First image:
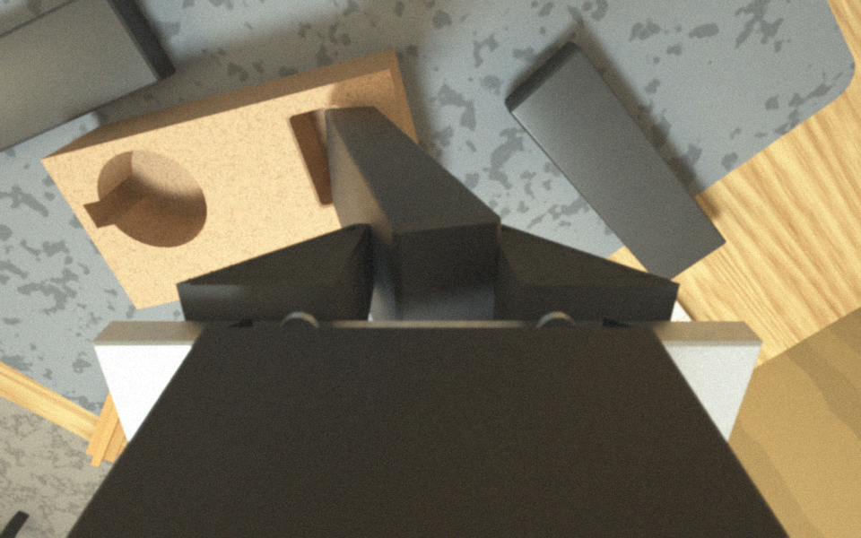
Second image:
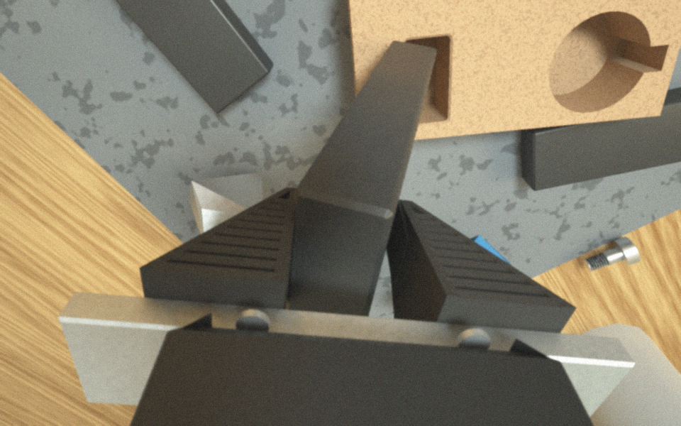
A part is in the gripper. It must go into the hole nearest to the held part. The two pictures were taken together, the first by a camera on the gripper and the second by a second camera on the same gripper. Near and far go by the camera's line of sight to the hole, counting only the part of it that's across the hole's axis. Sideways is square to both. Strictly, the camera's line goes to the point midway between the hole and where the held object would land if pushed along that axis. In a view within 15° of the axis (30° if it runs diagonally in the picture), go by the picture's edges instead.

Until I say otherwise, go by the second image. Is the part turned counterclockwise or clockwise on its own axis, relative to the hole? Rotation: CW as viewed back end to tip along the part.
clockwise
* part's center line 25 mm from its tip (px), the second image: (397, 107)
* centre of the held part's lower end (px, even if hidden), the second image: (405, 87)

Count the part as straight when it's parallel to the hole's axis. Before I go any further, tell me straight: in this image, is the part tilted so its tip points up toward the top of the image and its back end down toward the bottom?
Yes
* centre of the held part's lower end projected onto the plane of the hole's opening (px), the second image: (403, 84)

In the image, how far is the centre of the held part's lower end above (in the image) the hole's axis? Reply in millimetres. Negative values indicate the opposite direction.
-0.8
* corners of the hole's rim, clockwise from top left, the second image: (404, 40), (451, 35), (448, 121), (406, 125)
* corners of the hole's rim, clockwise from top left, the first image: (287, 117), (337, 104), (367, 196), (321, 207)
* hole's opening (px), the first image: (329, 158)
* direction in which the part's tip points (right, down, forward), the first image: [-0.26, -0.42, 0.87]
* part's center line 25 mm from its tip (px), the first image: (363, 174)
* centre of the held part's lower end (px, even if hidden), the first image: (353, 157)
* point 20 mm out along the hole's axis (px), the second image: (436, 94)
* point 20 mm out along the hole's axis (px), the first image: (321, 177)
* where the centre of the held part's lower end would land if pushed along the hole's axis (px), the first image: (355, 153)

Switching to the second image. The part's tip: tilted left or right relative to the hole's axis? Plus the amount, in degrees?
15° right
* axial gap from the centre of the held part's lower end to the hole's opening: 5.0 mm
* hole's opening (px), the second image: (427, 83)
